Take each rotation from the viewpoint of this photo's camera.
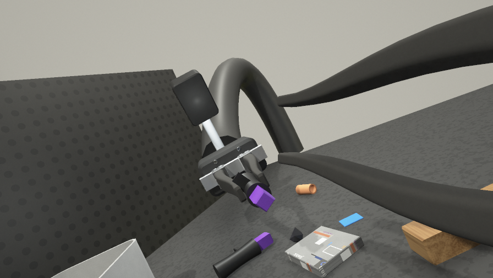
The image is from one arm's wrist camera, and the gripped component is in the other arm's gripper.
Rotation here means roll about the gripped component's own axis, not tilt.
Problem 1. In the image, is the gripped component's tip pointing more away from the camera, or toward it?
Toward
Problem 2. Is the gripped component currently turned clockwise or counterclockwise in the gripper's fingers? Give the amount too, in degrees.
26 degrees counterclockwise
